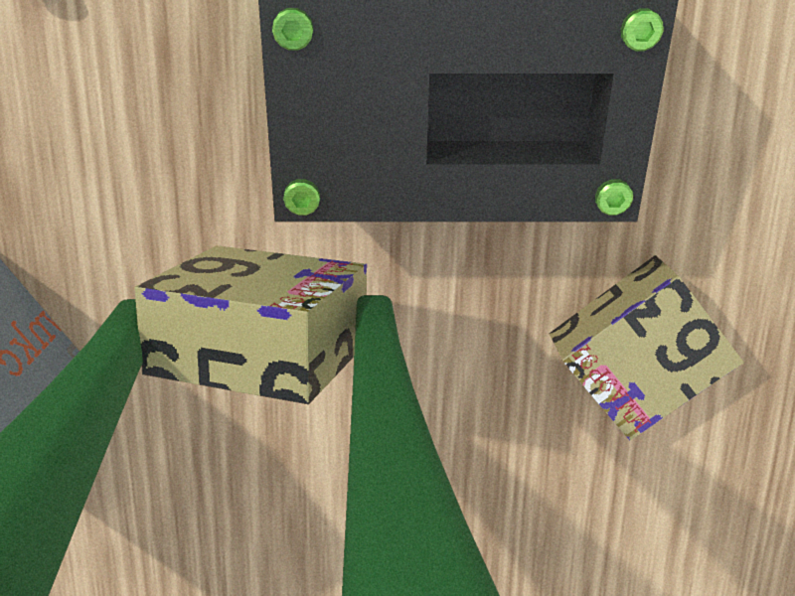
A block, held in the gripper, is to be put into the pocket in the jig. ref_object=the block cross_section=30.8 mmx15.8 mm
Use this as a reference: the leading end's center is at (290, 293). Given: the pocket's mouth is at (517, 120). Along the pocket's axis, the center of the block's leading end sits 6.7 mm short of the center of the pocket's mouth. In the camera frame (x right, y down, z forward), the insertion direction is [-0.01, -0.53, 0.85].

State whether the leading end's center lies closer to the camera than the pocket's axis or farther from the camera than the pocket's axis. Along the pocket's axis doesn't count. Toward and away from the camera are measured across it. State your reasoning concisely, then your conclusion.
Leading end at (290, 293), pocket at (517, 120)
Gap along the axis ≈ 6.7 mm
Pushed straight in, it lands at (293, 276)
Its miss has a component of 141.4 px farther from the camera
Scale that way ≈ 4.86 px/mm
Offset = 141.4 / 4.86 = 29.1 mm
So: farther
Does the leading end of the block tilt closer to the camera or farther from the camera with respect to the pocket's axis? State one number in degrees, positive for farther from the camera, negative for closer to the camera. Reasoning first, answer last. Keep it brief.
Leading end at (290, 293)
20 mm back along its center line: (240, 330)
If it were straight, that would be at (280, 355)
The difference has a component of 22.3 px closer to the camera
At about 4.91 px/mm, that's 22.3 / 4.91 = 4.5 mm
Its back end leans asin(4.5 / 20) = 13° that way, so its leading end points farther from the camera
So: 13
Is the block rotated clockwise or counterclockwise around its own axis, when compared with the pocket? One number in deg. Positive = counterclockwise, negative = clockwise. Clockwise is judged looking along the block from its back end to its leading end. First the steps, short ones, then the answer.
Across its leading end, its midline runs from (289, 254) to (291, 332)
Matched to the pocket, that would run from (290, 254) to (290, 332)
So it's rolled about 1° counterclockwise
So: 1
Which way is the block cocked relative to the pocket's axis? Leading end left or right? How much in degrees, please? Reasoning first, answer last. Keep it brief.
Leading end at (290, 293)
20 mm back along its center line: (240, 330)
If it were straight, that would be at (280, 355)
The difference has a component of 37.3 px left
At about 5.89 px/mm, that's 37.3 / 5.89 = 6.3 mm
Its back end leans asin(6.3 / 20) = 18° that way, so its leading end points right
So: 18° right
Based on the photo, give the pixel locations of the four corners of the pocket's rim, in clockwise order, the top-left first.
(429, 73), (613, 73), (600, 164), (426, 164)
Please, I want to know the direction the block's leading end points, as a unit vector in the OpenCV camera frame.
[0.32, -0.31, 0.89]
